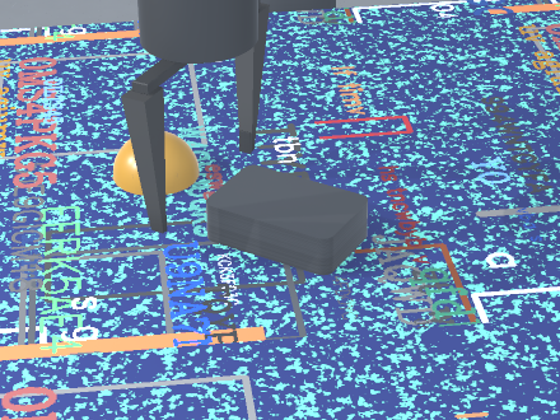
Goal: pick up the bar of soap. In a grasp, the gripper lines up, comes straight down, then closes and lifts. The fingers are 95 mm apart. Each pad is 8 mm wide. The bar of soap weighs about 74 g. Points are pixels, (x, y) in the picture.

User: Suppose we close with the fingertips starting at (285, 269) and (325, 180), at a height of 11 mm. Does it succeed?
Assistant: Yes.
